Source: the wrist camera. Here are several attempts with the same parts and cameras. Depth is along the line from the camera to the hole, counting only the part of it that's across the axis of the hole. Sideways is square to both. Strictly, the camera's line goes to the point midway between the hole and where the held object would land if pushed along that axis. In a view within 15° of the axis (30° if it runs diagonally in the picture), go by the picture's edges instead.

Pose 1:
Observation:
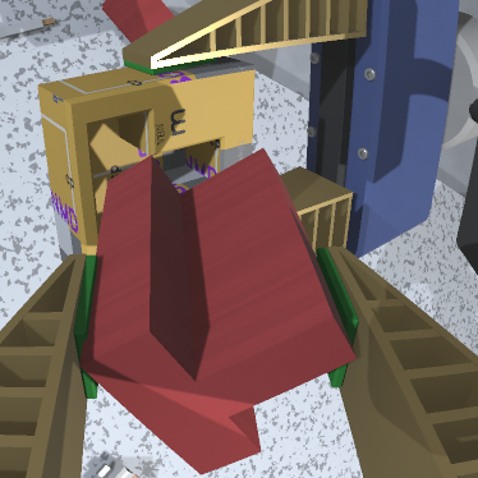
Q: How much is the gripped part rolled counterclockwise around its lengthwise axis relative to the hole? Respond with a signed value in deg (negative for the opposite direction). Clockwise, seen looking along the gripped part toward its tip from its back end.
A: 31
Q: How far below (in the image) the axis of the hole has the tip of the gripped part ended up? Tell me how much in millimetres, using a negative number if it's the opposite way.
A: -2.4
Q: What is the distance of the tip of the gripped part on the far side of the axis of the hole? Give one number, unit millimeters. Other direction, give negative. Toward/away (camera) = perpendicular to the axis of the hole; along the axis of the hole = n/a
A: -1.0
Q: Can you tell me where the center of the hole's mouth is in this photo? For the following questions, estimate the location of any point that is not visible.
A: (163, 179)
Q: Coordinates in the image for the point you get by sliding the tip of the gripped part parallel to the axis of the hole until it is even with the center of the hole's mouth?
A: (165, 171)

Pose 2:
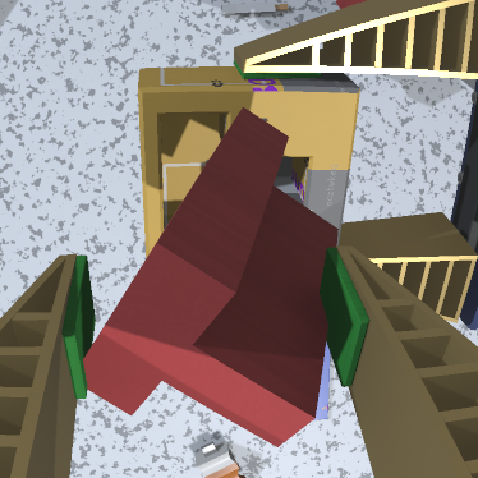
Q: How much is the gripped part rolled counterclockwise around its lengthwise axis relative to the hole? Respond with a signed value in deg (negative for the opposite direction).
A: -29
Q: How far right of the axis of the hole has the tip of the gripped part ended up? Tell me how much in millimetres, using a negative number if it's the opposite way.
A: 6.6
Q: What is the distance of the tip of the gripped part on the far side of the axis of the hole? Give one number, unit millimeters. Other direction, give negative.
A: -1.2
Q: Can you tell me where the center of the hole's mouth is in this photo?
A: (236, 184)
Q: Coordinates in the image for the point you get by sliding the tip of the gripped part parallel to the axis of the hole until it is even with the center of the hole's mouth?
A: (256, 174)

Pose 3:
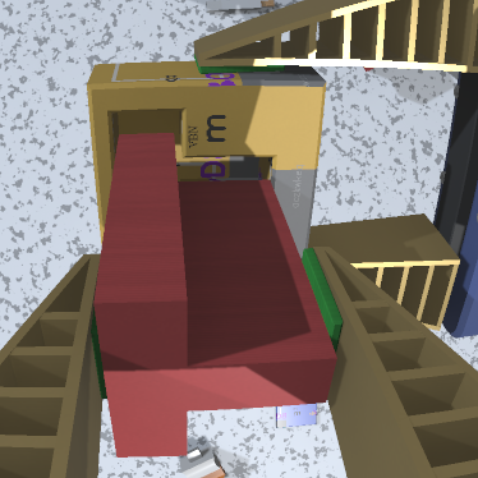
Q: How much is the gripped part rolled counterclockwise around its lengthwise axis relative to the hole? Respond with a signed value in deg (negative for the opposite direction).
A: 0
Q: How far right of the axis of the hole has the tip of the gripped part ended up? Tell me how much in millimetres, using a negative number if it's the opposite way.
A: 0.0
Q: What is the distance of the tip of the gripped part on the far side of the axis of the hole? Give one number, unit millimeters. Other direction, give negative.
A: 0.0
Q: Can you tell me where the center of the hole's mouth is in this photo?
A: (194, 185)
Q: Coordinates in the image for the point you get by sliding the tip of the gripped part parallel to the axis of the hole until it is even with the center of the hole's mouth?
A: (194, 185)
